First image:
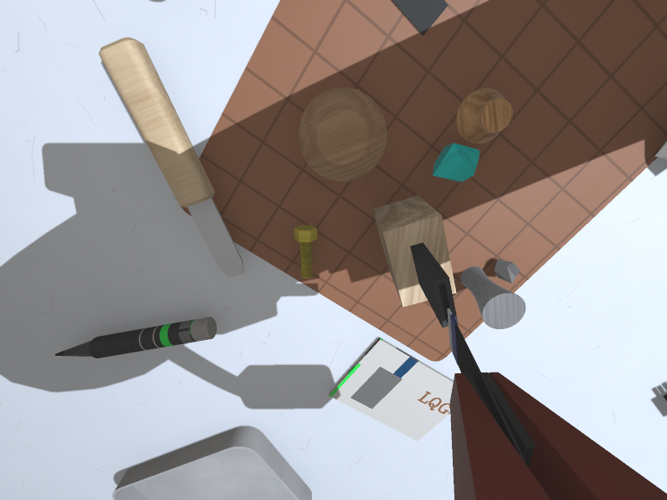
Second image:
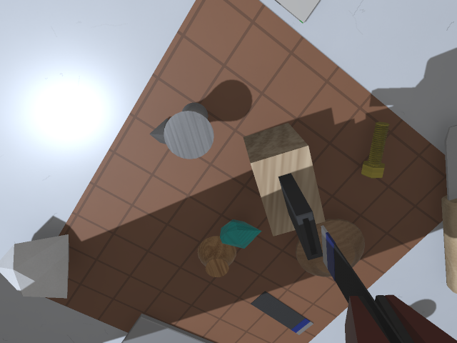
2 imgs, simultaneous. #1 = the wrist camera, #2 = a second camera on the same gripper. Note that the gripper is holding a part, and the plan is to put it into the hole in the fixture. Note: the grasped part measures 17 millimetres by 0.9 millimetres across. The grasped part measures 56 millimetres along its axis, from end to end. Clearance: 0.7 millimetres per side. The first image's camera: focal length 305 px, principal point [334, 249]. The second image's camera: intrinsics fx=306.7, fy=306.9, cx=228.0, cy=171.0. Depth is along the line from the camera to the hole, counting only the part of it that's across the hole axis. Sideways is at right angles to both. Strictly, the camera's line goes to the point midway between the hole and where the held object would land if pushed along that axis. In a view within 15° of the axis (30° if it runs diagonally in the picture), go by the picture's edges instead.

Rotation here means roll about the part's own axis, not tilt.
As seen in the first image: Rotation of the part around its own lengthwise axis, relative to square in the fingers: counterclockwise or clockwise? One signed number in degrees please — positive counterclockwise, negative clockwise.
9
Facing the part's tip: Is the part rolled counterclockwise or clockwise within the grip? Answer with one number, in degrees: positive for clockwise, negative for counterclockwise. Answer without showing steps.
9
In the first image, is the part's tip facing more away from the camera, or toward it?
away
